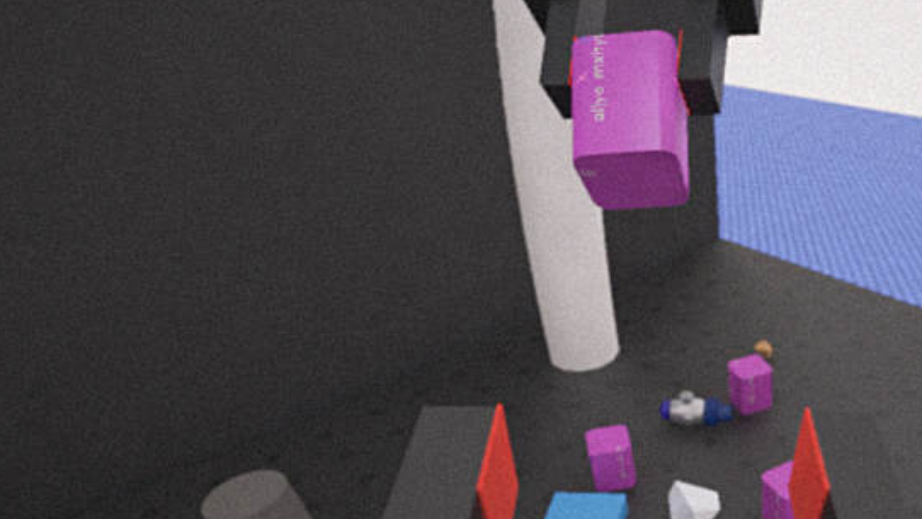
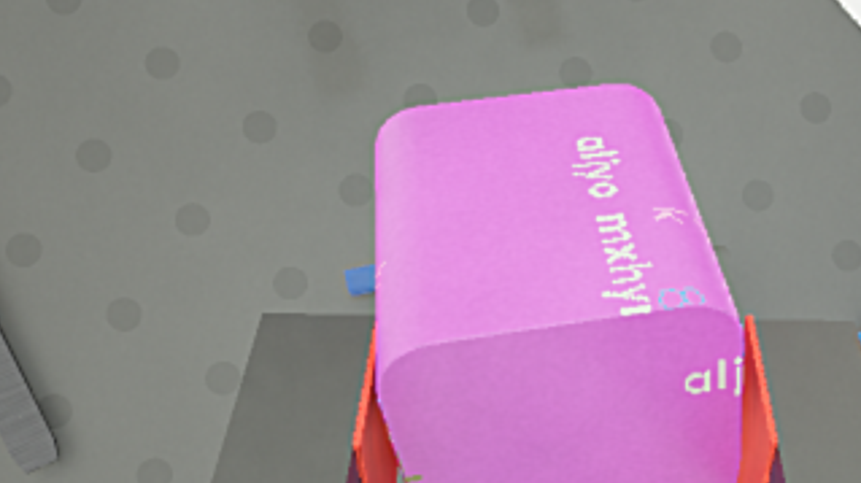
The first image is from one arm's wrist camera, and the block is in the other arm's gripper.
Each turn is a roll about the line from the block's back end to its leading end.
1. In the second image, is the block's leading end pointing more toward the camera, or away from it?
Away

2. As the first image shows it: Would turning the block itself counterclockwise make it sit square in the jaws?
Yes

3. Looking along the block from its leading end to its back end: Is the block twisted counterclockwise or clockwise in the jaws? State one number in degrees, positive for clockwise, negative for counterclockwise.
6

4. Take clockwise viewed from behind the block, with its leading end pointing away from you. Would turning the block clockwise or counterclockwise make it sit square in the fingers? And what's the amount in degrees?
Clockwise, 6 degrees

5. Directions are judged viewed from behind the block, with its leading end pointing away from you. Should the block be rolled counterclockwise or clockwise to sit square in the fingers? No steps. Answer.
Clockwise
